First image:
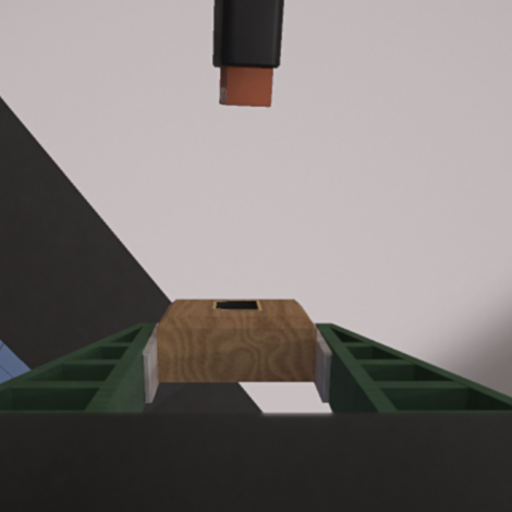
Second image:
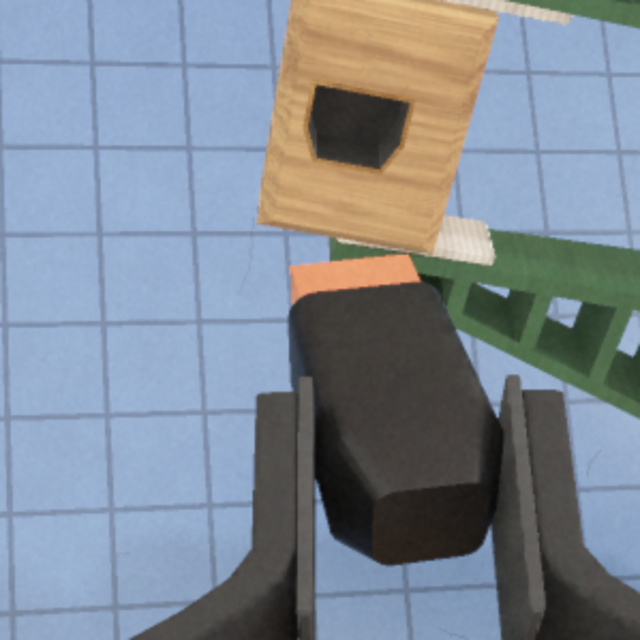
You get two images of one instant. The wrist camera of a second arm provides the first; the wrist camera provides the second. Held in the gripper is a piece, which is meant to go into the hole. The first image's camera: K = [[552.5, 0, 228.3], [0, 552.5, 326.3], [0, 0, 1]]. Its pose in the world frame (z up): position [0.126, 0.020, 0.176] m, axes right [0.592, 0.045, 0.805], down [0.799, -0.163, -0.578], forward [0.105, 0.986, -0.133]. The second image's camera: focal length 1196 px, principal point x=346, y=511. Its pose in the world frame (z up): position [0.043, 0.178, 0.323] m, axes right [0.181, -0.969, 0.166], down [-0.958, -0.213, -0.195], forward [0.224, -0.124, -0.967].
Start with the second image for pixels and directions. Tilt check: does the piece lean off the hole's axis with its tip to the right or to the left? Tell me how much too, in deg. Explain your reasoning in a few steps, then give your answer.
Tip at x=349, y=299
30 mm back along its center line: x=406, y=458
If it were straight, that would be at x=353, y=462
The difference has a component of 53.6 px to the right
At about 10.18 px/mm, that's 53.6 / 10.18 = 5.3 mm
Its back end leans asin(5.3 / 30) = 10° that way, so its tip points to the left
Final answer: 10° left

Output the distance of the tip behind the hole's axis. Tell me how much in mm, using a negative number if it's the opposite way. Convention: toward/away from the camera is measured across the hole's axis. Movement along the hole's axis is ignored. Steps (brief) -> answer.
The second image: tip at x=349, y=299, hole at x=355, y=129
The first image: tip at x=243, y=105, hole at x=236, y=305
Let g be the gap along the axis, d the offset away from the second image's camera, and s the offset to the right in the second image
s ≈ -1.6 mm
In the second image it looks 18.9 mm out along the axis: 0.41 g + 0.91 d + 0.01 s = 18.9
In the first image it looks 50.2 mm out along the axis: 0.98 g - 0.05 d - 0.18 s = 50.2
Solving: g = 50.8 mm, d = -2.1 mm
Final answer: -2.1

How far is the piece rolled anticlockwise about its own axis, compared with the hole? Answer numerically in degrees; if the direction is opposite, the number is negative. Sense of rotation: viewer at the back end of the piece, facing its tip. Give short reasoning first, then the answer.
Across its tip, its midline runs from x=291, y=305 to x=406, y=293
Matched to the hole, that would run from x=292, y=295 to x=404, y=303
So it's rolled about 12° anticlockwise
Final answer: 12
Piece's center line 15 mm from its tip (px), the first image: x=246, y=38
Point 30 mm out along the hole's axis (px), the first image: x=237, y=190
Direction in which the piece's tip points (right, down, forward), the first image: [-0.04, 0.92, 0.39]
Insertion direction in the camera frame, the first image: [0.00, 0.97, 0.22]
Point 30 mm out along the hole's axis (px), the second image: x=359, y=227
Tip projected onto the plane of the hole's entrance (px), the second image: x=344, y=117
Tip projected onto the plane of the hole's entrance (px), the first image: x=242, y=303

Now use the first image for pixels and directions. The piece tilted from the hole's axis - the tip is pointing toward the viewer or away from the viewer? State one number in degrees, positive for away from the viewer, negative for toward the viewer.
10

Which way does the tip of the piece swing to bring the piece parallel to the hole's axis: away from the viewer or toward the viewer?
Toward

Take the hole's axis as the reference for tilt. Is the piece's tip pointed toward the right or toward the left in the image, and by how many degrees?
Toward the left, 2°

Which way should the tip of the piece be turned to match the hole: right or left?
Right
